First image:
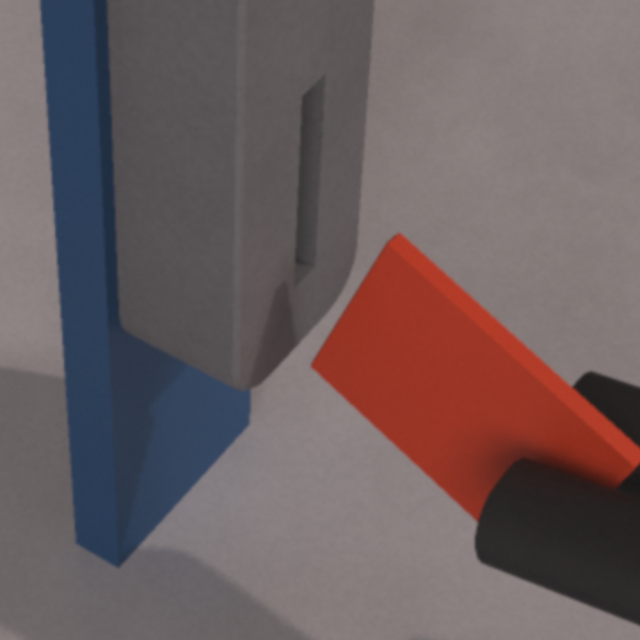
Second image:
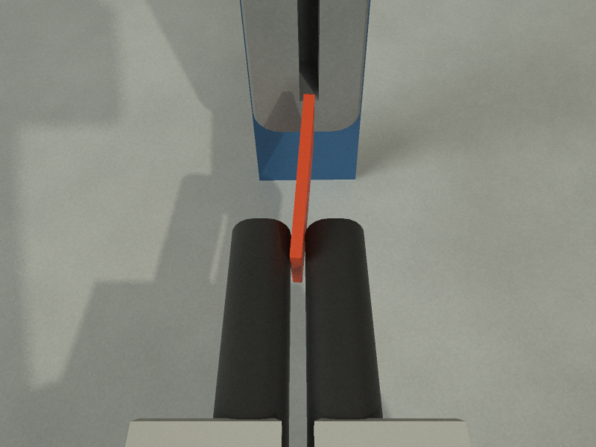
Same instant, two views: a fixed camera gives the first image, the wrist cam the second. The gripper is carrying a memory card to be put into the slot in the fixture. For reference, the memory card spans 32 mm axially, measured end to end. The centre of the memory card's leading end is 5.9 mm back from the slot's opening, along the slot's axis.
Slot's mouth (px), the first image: (309,185)
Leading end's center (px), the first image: (352,301)
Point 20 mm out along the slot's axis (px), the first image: (484,267)
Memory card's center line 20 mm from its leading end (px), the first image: (498,434)
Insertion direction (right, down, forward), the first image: [-0.82, -0.40, 0.41]
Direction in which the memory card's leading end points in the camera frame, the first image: [-0.72, -0.66, 0.21]
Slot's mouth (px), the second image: (308,52)
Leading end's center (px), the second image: (309,120)
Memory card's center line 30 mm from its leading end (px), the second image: (297,261)
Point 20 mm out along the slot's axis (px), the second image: (309,126)
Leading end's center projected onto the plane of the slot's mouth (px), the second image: (308,100)
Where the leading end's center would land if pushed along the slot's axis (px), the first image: (304,277)
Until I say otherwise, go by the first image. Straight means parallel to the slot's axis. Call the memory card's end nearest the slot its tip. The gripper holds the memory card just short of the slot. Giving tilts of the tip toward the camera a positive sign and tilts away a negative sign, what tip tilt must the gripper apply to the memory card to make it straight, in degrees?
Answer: -11°
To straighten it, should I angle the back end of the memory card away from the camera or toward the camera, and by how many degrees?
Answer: Toward the camera, 11 degrees
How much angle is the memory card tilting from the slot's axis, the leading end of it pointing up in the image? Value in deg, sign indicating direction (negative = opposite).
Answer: +17
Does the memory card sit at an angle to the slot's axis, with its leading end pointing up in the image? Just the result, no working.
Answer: Yes
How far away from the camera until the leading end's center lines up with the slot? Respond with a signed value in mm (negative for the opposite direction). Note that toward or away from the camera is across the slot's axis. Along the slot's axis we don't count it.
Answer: -9.6
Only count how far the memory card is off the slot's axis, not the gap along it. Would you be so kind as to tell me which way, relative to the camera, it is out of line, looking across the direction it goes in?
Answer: Away from the camera
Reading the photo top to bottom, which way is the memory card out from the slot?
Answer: Toward the bottom
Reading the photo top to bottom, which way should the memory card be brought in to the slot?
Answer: Toward the top
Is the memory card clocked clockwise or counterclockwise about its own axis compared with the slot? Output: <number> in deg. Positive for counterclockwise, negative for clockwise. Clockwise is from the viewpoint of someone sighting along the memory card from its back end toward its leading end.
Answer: -1
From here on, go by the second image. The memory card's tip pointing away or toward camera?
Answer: toward
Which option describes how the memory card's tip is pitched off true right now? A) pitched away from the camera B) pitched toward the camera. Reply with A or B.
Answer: B
